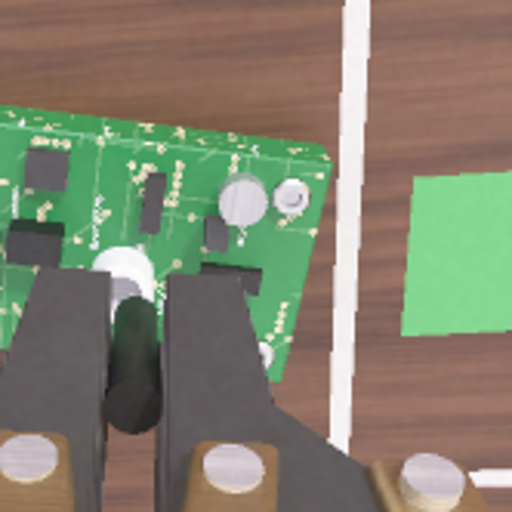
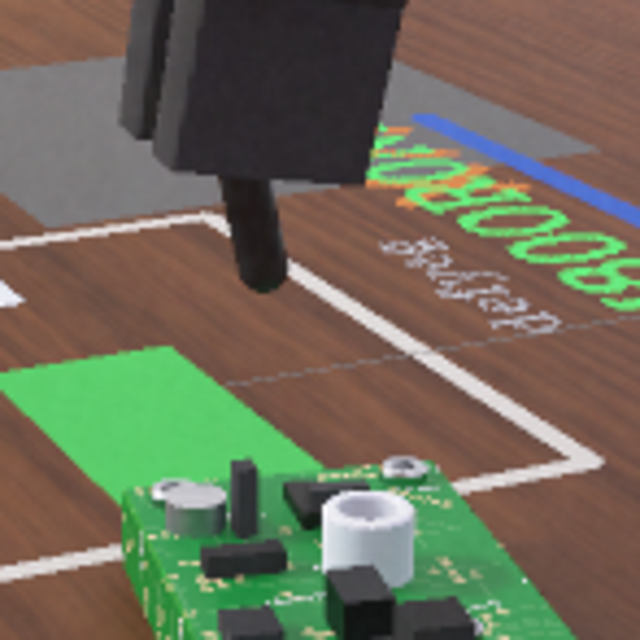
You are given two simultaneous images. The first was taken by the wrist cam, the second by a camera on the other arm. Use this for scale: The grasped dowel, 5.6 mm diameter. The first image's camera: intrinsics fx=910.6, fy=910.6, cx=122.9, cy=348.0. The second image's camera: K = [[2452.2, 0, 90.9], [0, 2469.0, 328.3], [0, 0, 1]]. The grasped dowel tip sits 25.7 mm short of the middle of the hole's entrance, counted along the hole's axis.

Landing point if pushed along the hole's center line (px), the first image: [140, 233]
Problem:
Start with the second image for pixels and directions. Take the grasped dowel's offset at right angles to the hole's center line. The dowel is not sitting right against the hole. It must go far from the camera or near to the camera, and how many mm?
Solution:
Far from the camera, by 1.2 mm.
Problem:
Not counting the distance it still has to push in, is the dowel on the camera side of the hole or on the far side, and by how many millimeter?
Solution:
On the camera side, 1.2 mm.
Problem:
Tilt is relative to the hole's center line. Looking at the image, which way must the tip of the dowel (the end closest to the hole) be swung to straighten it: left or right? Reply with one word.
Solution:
left
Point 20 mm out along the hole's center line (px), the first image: [114, 361]
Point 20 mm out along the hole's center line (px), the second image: [370, 337]
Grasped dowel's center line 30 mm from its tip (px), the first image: [133, 399]
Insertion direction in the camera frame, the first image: [0.04, -0.50, 0.87]
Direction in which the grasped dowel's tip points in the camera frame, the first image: [0.02, -0.32, 0.95]
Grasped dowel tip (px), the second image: [268, 291]
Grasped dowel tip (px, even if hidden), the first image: [136, 311]
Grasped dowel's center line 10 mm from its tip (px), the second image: [250, 205]
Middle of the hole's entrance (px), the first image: [120, 296]
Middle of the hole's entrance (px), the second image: [368, 507]
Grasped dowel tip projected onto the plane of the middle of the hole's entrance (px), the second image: [268, 510]
